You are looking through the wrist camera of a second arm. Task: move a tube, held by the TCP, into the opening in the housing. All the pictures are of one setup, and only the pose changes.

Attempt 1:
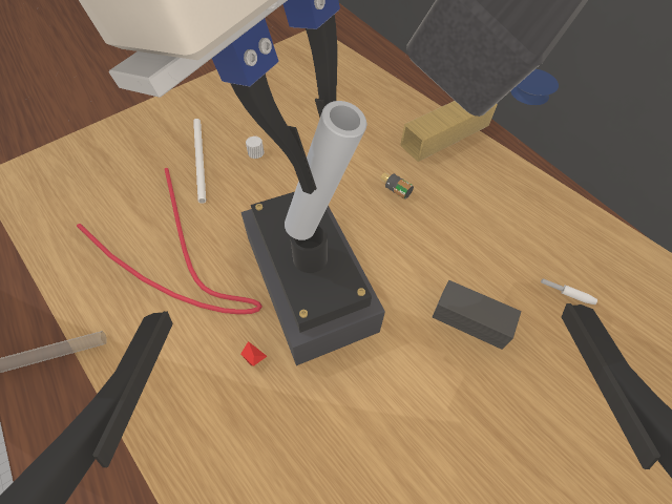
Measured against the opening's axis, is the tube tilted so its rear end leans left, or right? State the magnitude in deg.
14 deg right

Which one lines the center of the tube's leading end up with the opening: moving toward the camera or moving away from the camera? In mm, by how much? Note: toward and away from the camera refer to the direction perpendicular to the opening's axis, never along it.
2.7 mm away

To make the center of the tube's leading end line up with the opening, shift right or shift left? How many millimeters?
5.2 mm right

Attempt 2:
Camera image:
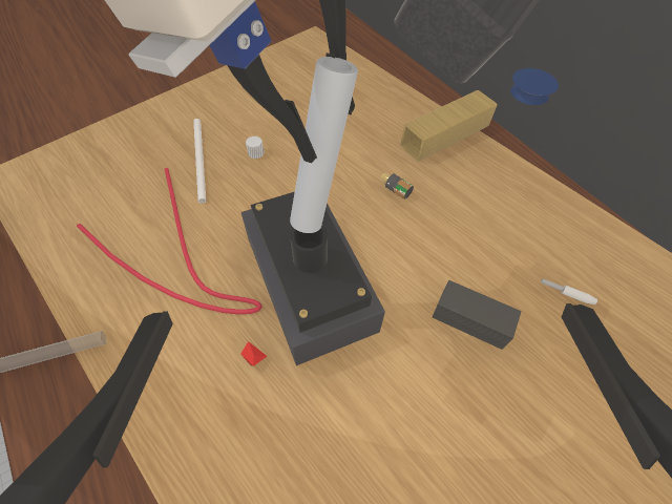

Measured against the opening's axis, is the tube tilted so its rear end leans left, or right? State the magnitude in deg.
12 deg right

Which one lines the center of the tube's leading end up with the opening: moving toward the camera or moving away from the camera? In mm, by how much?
1.8 mm away

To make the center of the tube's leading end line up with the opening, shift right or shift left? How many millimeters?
1.4 mm right

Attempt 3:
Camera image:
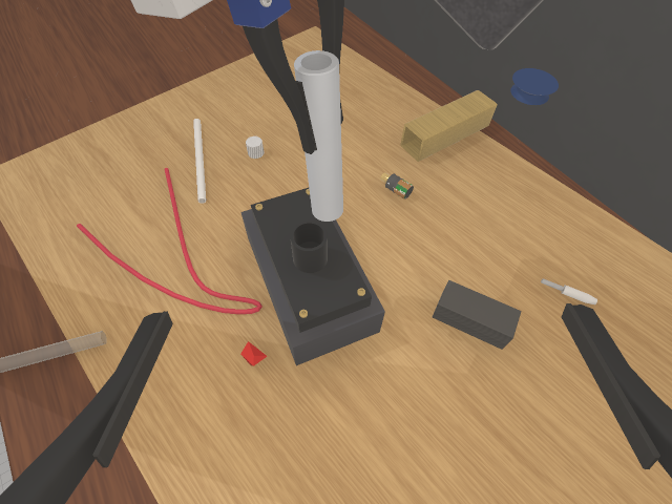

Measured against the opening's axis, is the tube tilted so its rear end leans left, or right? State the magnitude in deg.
3 deg left

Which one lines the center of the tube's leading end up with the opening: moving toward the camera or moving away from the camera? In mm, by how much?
5.6 mm toward

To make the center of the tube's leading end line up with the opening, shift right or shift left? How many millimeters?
12.7 mm left

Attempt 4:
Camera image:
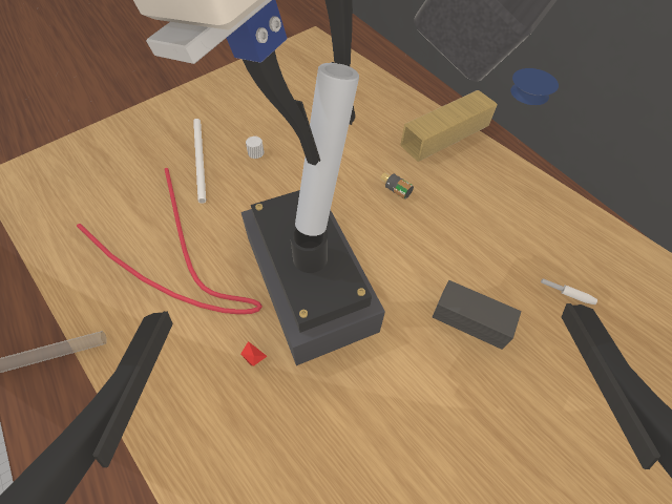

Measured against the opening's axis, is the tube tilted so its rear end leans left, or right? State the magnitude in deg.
10 deg right

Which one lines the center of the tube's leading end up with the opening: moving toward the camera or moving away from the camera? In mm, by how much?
1.3 mm away

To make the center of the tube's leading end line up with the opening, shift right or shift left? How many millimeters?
1.6 mm left

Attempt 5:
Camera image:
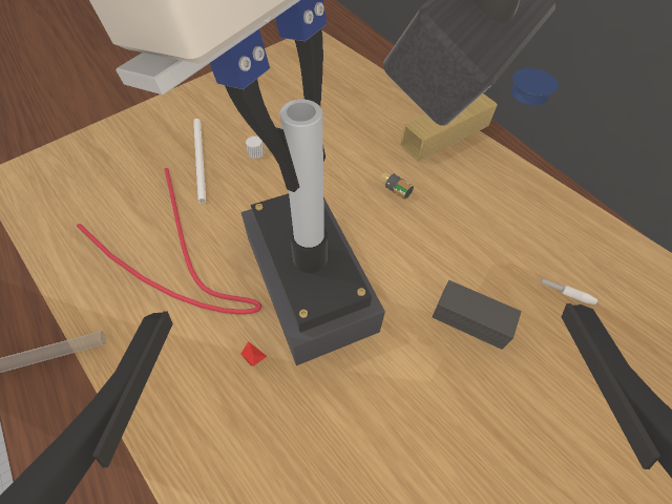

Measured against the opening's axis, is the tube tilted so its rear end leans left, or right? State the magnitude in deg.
0 deg

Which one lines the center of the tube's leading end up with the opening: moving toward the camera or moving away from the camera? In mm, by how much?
0.0 mm

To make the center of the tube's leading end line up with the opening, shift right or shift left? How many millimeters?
0.0 mm

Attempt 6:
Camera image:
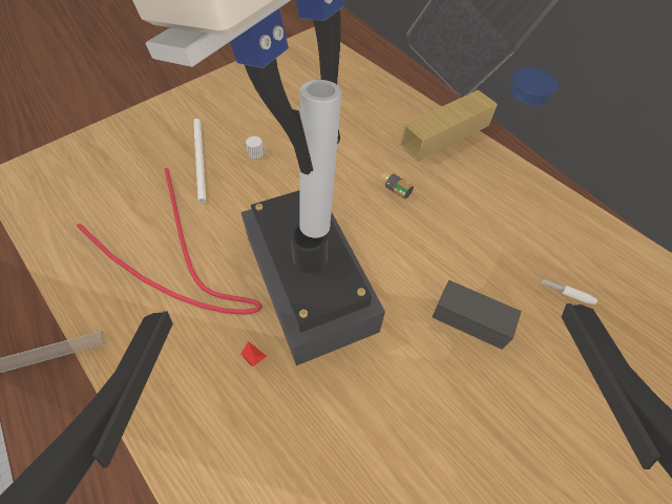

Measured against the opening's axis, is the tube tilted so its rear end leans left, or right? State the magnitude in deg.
3 deg right

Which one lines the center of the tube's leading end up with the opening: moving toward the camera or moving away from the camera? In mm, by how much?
4.9 mm toward

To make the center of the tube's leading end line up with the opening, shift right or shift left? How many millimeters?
4.3 mm left

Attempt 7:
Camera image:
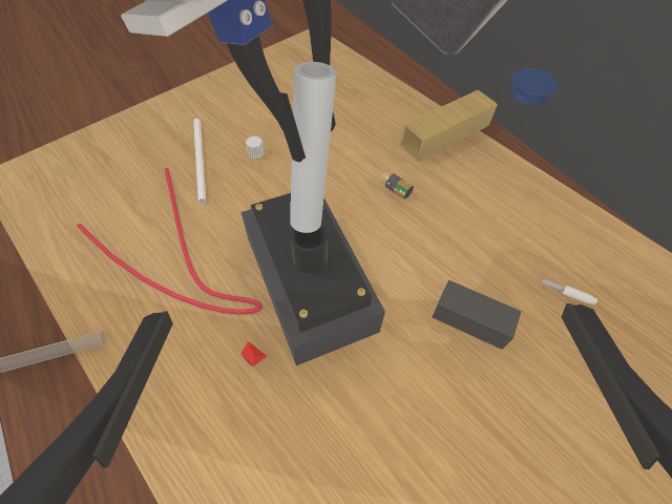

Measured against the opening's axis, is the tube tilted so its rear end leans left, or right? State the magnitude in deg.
6 deg right

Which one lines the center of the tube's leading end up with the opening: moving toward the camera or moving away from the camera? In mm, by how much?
2.1 mm toward

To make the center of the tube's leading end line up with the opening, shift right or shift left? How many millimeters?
1.5 mm right

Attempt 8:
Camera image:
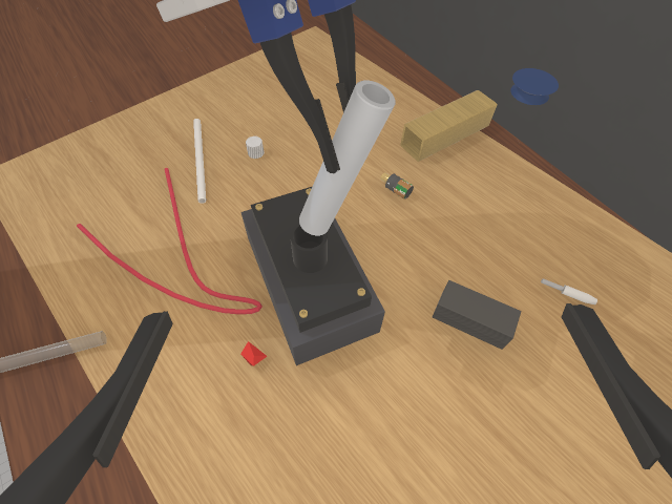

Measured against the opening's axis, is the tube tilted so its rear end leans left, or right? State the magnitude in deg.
18 deg right

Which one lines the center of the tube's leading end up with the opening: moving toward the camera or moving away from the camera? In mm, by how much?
0.5 mm away

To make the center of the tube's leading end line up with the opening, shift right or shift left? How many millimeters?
3.9 mm left
